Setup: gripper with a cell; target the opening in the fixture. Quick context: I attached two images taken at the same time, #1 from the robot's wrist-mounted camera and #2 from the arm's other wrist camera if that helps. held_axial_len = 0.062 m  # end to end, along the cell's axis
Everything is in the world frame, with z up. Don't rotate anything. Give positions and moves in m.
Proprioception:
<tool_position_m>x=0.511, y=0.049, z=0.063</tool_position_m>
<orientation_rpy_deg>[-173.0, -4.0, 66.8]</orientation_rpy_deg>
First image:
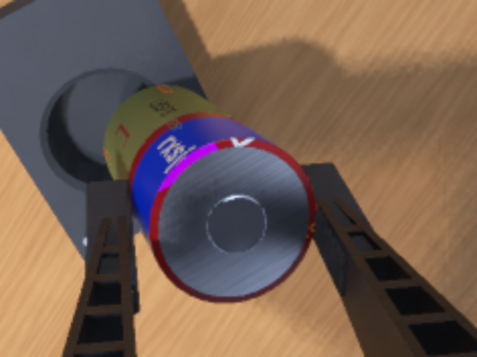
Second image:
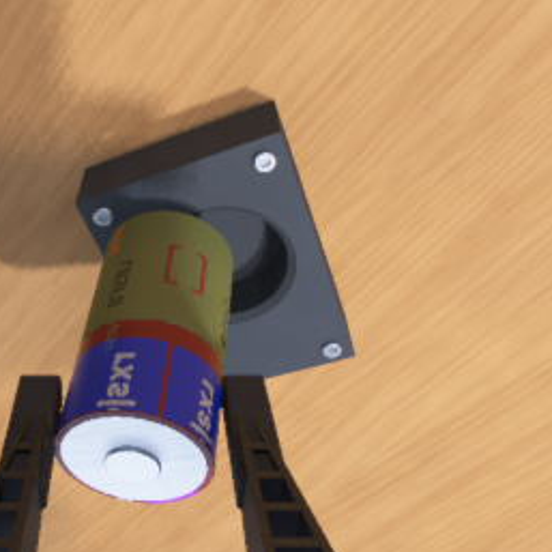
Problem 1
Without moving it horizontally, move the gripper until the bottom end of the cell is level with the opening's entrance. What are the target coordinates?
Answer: x=0.511, y=0.049, z=0.061
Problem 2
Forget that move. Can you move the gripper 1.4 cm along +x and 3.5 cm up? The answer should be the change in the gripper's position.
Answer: x=0.014, y=0.000, z=0.035
